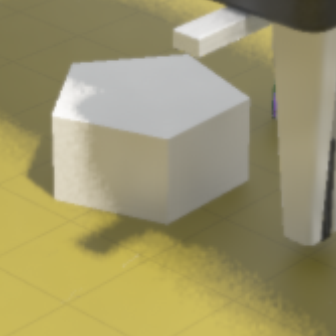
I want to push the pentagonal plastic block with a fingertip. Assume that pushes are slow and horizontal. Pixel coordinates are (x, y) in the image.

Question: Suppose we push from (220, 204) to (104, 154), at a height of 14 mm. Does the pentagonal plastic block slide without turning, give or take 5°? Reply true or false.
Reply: false
